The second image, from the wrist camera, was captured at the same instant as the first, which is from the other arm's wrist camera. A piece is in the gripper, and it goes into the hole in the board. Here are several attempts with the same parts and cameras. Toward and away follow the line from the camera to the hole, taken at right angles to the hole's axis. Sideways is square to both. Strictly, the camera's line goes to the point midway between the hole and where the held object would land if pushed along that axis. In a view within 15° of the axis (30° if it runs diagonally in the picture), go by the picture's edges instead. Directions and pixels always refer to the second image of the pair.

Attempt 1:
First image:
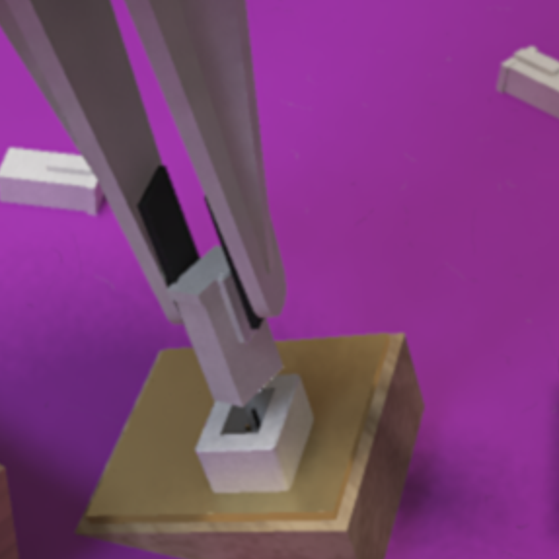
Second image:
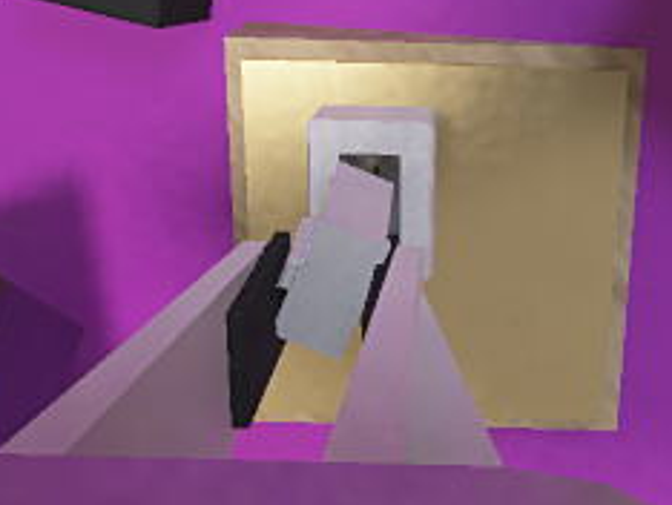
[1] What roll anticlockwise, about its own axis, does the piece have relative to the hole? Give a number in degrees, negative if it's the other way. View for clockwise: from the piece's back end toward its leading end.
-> -23
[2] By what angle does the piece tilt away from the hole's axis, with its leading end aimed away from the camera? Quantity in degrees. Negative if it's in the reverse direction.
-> -2
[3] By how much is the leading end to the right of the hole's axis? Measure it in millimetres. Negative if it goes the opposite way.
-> -2.0
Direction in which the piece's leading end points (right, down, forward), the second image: [-0.03, -0.40, 0.92]

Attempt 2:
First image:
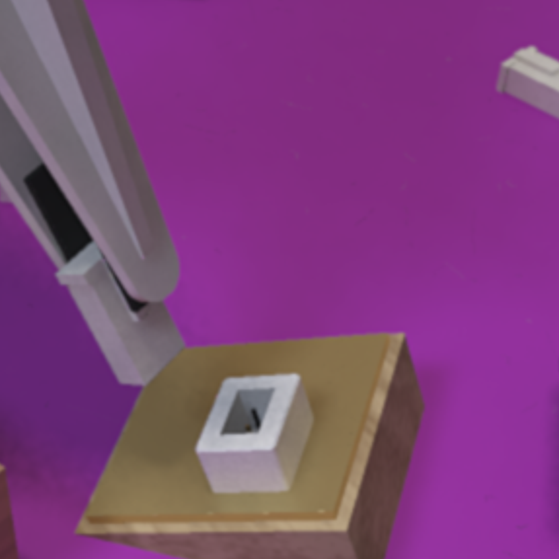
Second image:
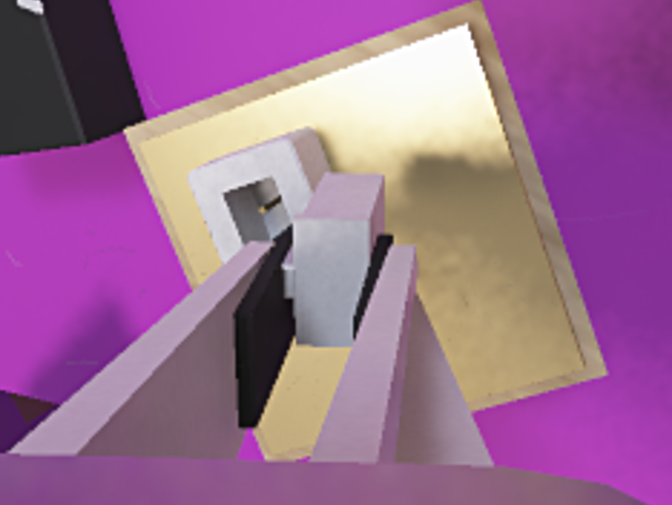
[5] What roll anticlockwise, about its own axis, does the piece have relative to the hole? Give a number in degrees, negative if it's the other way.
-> -21
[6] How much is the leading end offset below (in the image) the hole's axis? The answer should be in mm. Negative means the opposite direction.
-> -4.0
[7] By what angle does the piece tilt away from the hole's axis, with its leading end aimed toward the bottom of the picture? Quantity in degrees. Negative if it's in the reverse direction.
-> -2
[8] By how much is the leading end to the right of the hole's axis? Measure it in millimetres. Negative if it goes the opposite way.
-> 14.5
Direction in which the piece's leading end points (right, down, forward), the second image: [0.00, -0.34, 0.94]

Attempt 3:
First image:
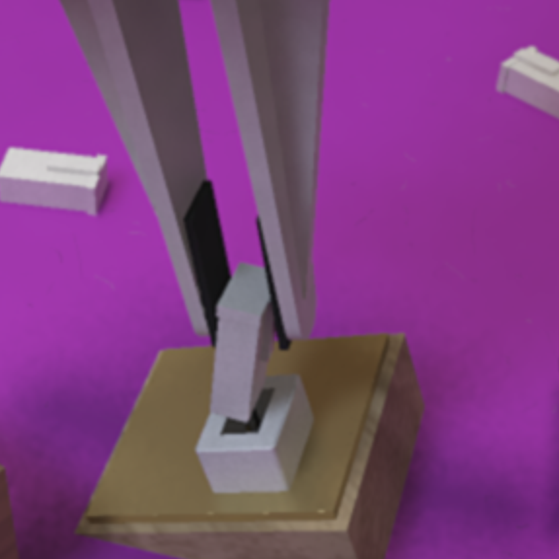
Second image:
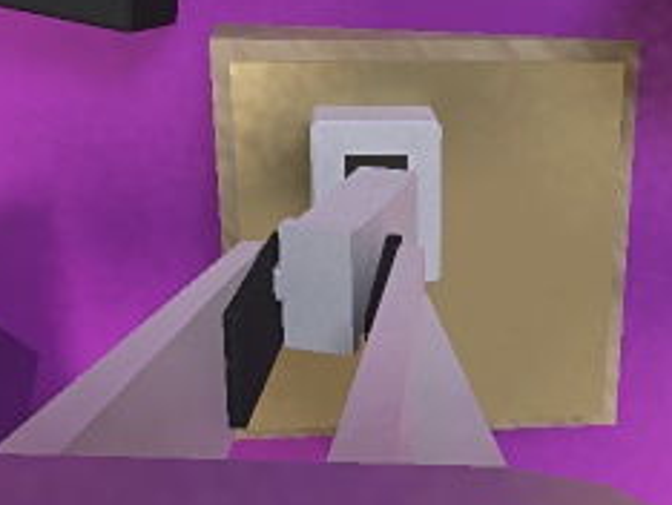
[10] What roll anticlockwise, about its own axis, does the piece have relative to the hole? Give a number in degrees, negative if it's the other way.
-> -1
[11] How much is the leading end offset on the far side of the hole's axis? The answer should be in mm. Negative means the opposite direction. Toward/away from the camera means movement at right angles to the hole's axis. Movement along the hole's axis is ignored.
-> 0.9
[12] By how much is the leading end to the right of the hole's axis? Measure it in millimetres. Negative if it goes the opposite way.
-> 1.2
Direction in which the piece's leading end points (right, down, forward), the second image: [0.24, -0.39, 0.89]
